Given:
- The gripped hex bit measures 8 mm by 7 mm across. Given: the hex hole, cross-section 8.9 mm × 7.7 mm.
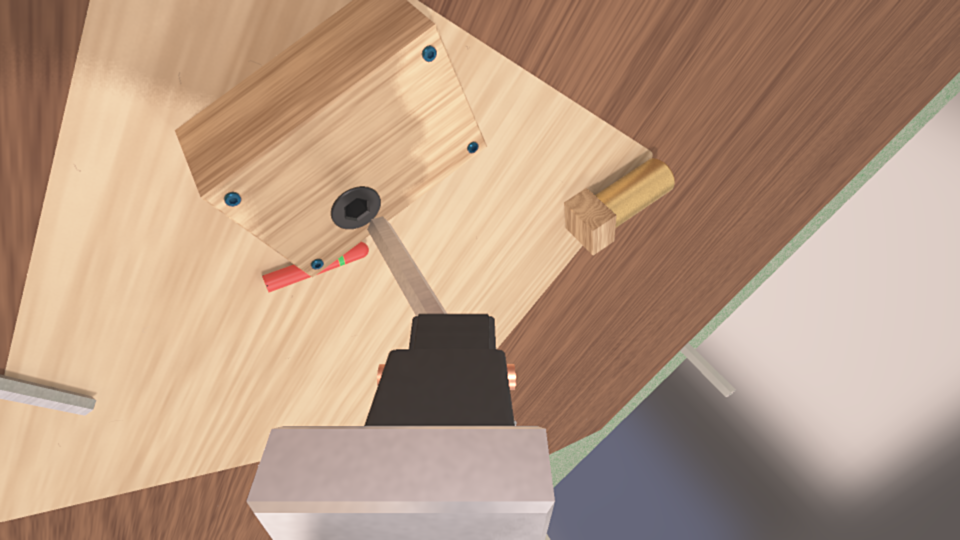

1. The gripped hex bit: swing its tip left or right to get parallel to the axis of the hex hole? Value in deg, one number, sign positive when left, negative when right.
2

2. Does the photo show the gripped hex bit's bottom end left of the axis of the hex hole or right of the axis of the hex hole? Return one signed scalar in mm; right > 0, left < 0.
2.9

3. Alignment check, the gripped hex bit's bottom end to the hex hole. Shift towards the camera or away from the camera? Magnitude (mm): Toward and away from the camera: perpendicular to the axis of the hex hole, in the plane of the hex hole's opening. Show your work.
Tip at x=378, y=225, hex hole at x=357, y=209
Gap along the axis ≈ 7.5 mm
Pushed straight in, it lands at x=369, y=211
Its miss has a component of 8.0 px away from the camera
Scale that way ≈ 2.1 px/mm
Offset = 8.0 / 2.1 = 3.8 mm
So: towards, 3.8 mm

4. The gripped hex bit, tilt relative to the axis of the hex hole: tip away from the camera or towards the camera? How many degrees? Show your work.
If it were straight, the gripped hex bit would be seen about 48° from end-on
It's seen about 38° from end-on
Its back end leans 48 - 38 = 10° towards the camera, so its tip points away from the camera
So: away, 10 degrees

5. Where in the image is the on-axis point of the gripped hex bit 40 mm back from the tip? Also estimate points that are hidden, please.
x=423, y=301

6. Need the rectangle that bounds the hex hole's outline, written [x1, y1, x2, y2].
[346, 199, 368, 219]

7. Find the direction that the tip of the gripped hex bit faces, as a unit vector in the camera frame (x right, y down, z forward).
[-0.45, -0.59, 0.67]

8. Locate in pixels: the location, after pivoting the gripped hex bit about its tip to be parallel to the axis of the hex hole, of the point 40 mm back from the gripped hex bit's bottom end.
x=436, y=310
